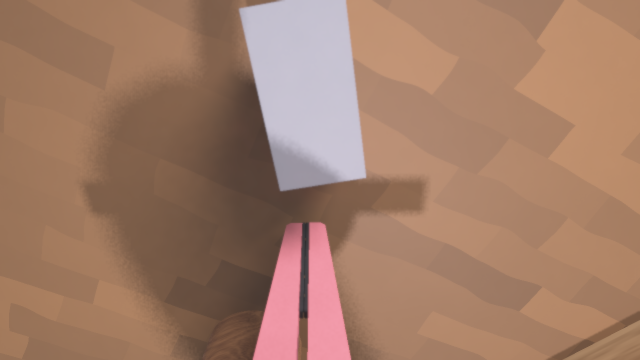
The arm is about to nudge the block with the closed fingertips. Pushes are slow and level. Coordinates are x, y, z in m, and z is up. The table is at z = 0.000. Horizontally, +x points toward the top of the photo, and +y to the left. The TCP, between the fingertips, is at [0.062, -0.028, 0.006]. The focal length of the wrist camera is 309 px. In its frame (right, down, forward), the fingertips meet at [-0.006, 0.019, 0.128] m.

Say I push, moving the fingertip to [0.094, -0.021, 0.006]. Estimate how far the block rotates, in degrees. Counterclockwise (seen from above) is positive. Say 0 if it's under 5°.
-6
